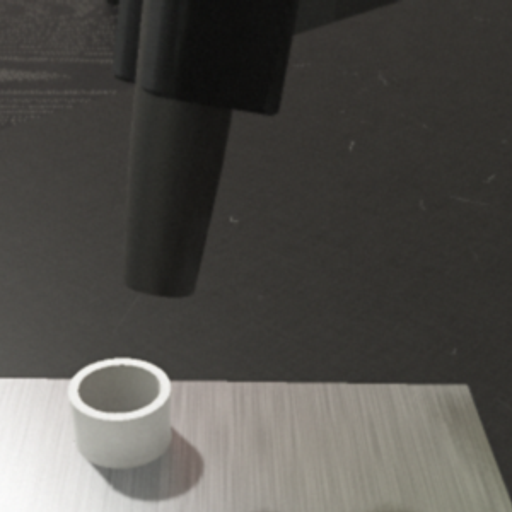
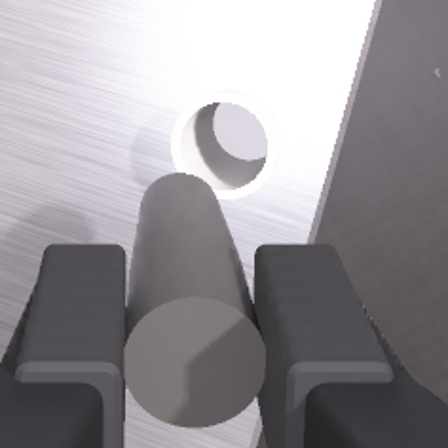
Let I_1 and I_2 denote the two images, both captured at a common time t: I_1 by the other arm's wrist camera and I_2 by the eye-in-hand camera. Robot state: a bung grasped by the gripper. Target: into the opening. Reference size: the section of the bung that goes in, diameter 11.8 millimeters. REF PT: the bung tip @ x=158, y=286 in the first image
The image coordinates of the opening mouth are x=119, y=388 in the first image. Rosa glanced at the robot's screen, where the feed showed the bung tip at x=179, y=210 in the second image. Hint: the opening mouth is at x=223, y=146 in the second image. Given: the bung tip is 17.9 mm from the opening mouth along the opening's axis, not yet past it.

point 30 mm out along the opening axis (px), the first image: x=104, y=193
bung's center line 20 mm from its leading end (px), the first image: x=180, y=127
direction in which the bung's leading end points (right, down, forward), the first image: [-0.17, 0.89, 0.43]
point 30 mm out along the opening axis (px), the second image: x=186, y=178
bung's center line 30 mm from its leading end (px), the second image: x=192, y=343
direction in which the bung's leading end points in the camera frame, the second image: [0.00, -0.20, 0.98]
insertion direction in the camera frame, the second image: [0.22, 0.02, 0.98]
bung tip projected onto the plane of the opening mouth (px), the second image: x=202, y=187
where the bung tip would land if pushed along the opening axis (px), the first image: x=162, y=394

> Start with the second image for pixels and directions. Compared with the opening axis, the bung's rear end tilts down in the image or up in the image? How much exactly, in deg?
down, 12°

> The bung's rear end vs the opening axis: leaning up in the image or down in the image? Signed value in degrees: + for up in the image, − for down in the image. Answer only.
-12

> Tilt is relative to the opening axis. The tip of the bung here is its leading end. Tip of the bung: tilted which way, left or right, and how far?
12° to the left

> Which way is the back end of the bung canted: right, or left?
It's canted right.

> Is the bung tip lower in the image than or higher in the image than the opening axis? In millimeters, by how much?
lower, 5.8 mm

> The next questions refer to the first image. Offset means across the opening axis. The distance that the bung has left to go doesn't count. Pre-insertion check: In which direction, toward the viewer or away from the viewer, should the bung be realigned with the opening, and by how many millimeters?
Away from the viewer, 2.0 mm

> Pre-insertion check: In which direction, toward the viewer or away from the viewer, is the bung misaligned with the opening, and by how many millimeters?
Toward the viewer, 2.0 mm
